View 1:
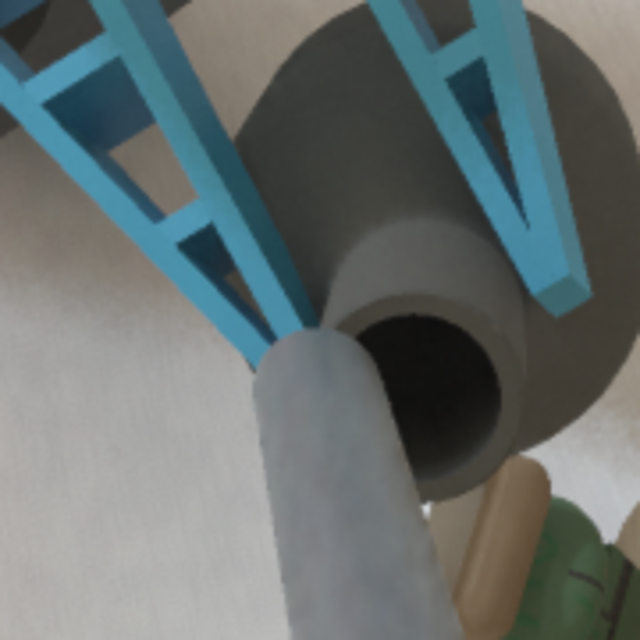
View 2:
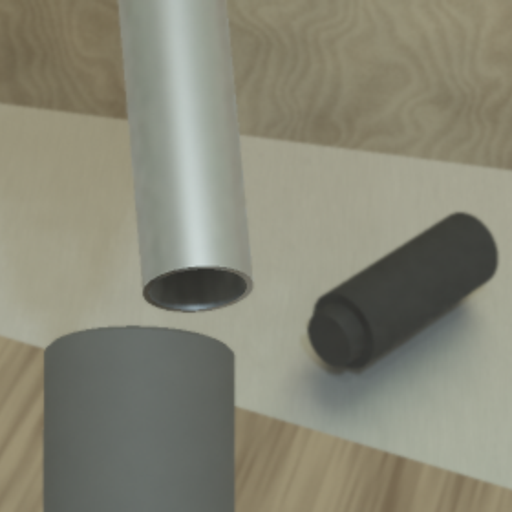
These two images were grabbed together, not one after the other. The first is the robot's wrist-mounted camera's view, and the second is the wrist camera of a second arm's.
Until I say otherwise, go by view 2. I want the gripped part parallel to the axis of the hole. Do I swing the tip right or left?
left

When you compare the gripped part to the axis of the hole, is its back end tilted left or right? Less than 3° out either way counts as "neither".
left

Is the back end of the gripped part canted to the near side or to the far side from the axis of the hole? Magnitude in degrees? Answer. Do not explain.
far side, 6°

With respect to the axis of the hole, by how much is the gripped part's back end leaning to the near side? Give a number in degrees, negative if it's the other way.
-6

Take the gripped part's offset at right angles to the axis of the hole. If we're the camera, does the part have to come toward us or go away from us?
away from us

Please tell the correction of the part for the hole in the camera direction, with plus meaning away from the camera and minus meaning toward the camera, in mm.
+5.4 mm
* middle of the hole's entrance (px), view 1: (415, 398)
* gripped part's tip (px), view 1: (317, 390)
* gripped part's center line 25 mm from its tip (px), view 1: (340, 486)
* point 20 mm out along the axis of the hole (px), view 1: (406, 464)
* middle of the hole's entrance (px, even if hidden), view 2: (140, 352)
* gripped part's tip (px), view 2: (198, 290)
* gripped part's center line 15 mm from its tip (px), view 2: (183, 130)
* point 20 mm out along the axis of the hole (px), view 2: (141, 137)
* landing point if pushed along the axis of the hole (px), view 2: (198, 336)
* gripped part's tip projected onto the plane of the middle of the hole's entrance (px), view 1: (320, 378)
